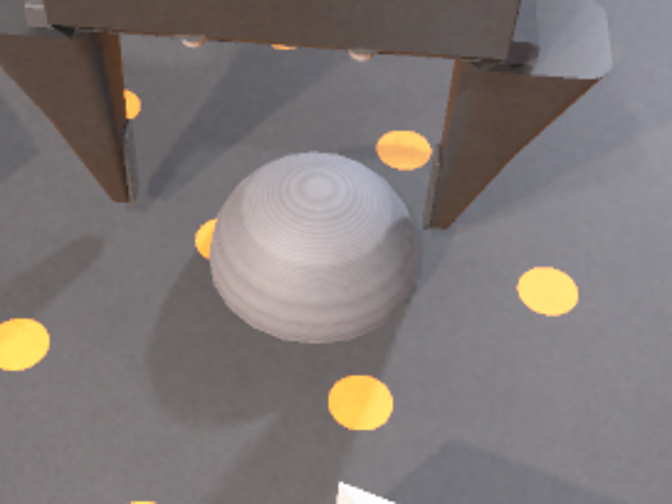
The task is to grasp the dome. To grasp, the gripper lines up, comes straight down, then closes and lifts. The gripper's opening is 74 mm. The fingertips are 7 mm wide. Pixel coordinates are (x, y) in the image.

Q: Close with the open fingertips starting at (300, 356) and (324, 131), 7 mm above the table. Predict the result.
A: It's held firmly, and lifts cleanly.
